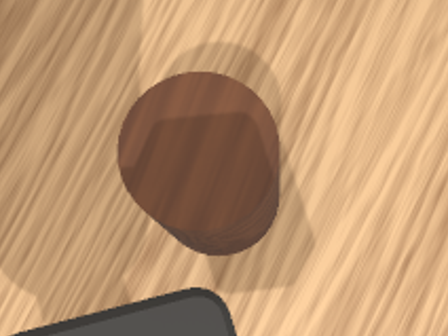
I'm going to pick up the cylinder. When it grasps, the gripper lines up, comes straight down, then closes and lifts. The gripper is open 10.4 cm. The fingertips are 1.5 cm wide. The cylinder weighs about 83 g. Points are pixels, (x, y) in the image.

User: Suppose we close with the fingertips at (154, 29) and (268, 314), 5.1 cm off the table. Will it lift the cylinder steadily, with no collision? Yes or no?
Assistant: Yes
